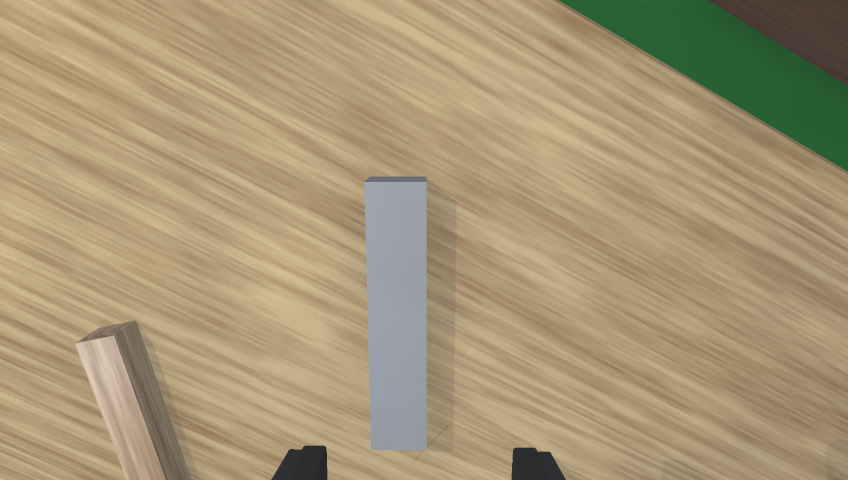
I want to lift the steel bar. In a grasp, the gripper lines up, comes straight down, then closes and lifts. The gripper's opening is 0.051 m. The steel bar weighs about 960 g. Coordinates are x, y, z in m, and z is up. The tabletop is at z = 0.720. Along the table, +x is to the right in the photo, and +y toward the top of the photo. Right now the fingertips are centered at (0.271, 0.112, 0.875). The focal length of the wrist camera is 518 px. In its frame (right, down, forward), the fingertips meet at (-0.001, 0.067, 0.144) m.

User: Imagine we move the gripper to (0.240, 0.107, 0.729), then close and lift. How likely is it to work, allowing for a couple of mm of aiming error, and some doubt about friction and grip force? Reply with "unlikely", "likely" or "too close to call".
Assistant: unlikely

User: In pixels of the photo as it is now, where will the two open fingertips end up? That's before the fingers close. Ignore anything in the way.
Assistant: (320, 310) and (412, 311)

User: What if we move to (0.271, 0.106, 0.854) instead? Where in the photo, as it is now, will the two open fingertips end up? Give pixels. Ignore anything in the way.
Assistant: (340, 450) and (499, 452)

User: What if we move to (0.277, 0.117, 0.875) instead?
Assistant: (349, 463) and (533, 465)
